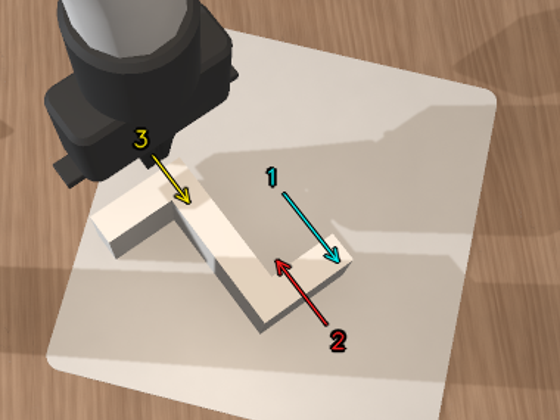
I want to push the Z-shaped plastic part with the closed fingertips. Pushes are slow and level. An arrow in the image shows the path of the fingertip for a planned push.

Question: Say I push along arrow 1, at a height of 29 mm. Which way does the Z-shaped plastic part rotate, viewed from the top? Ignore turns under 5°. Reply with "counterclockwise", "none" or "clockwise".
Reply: clockwise
